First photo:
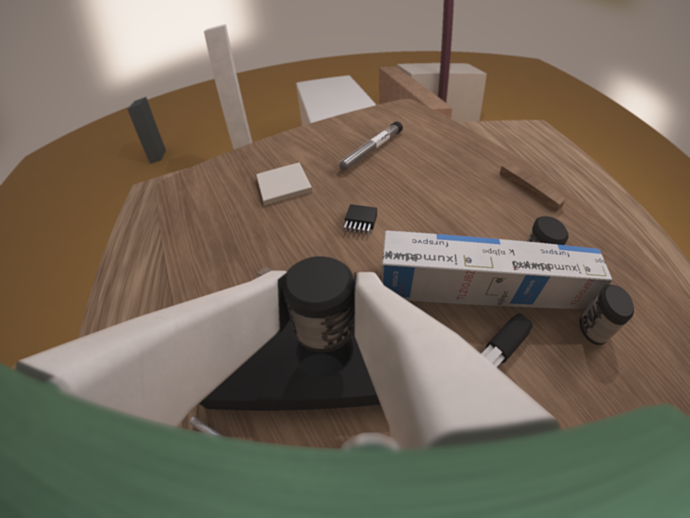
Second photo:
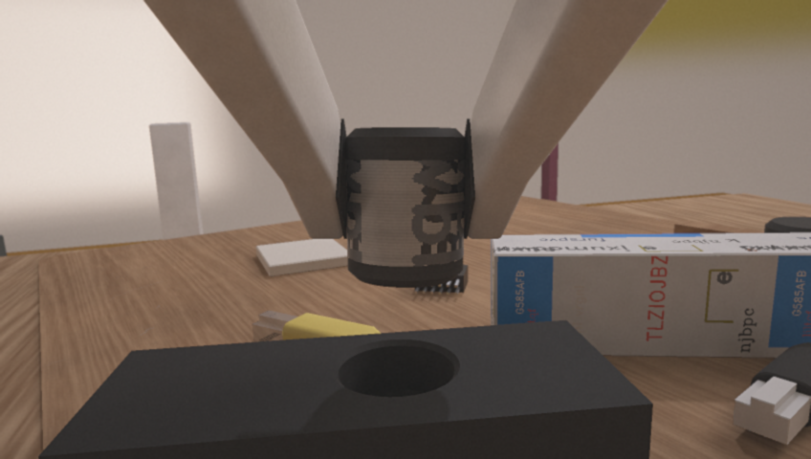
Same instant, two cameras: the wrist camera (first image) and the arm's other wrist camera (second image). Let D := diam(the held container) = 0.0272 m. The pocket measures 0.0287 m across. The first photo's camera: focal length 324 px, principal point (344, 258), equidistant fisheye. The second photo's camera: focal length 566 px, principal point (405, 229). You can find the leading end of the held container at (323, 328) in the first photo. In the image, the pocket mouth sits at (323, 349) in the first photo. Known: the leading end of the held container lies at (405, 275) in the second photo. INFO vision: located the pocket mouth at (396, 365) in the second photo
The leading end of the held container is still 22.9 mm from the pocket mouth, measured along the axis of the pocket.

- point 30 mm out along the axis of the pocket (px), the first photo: (315, 319)
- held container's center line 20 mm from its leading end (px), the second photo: (405, 191)
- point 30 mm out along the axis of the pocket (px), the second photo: (391, 246)
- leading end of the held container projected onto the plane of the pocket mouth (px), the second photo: (408, 365)
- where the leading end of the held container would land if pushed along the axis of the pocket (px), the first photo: (328, 349)
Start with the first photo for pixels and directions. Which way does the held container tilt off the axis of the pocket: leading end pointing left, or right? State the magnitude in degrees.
3 degrees left
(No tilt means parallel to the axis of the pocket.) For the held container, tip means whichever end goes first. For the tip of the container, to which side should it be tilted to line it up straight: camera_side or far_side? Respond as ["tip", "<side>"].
["tip", "far_side"]
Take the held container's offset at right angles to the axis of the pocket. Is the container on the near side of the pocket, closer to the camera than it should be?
Yes
